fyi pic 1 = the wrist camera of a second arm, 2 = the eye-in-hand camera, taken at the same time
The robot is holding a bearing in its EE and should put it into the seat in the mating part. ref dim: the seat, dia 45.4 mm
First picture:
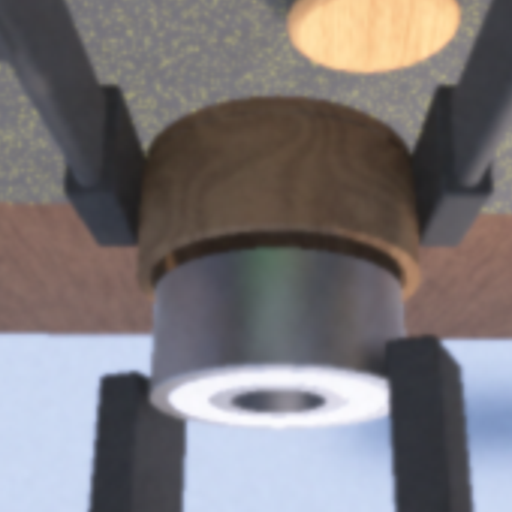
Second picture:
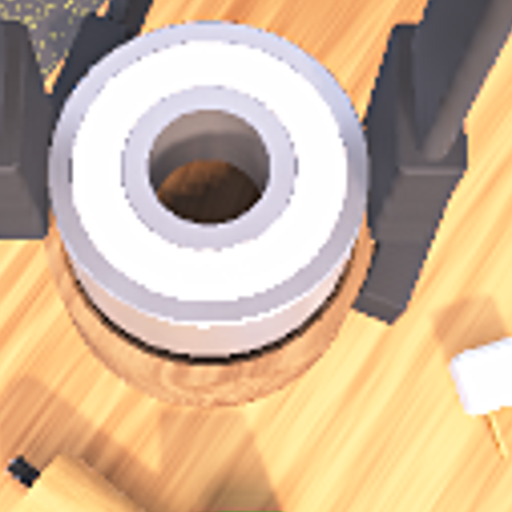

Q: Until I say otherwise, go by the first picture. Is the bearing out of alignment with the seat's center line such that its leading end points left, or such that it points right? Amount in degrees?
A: 0 deg

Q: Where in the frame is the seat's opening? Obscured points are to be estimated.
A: (278, 284)

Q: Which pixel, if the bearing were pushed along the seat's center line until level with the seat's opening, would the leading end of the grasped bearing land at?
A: (278, 284)

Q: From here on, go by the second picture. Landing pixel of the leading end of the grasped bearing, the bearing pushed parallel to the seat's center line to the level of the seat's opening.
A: (208, 217)

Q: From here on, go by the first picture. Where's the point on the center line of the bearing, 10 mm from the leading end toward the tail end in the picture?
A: (278, 350)

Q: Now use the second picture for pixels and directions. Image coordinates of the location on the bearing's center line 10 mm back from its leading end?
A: (208, 189)

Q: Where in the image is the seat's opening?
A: (208, 216)

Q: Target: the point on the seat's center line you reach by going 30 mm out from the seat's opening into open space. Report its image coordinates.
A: (209, 143)

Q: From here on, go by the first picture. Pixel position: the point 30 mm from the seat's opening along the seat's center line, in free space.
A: (278, 447)

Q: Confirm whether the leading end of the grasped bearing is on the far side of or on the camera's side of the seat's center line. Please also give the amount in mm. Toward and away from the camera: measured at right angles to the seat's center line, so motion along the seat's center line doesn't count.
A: 0.1 mm to the far side

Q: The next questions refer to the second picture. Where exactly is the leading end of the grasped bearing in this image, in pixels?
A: (208, 211)

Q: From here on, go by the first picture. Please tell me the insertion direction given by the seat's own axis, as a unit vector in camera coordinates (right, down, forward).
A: [0.00, -0.91, 0.41]

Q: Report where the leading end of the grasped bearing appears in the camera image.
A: (278, 298)

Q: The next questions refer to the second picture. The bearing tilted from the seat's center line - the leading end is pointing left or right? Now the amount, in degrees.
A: 0 deg
